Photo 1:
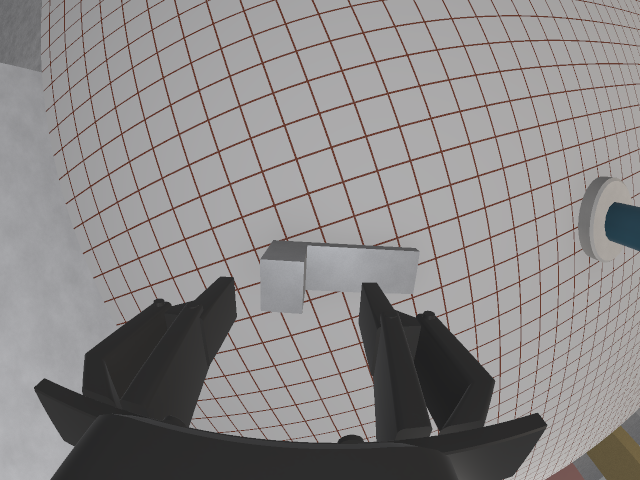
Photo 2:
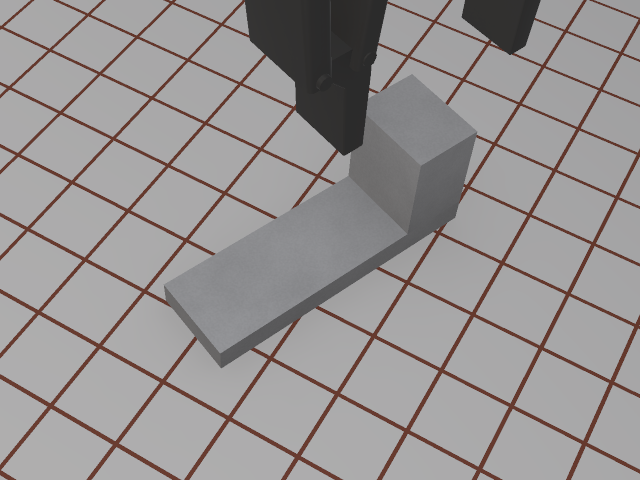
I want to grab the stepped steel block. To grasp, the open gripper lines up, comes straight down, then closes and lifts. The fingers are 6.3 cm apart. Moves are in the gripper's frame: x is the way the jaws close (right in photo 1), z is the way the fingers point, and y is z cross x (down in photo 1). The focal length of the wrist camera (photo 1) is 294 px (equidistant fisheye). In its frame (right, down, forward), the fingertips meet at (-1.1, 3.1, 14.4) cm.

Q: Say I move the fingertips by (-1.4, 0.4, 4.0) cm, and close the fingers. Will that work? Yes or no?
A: Yes

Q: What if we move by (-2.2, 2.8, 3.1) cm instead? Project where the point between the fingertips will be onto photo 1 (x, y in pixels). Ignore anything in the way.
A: (266, 319)

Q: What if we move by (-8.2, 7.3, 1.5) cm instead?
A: (182, 376)

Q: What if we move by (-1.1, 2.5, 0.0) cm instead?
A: (276, 343)

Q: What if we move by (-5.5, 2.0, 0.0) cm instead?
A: (198, 327)
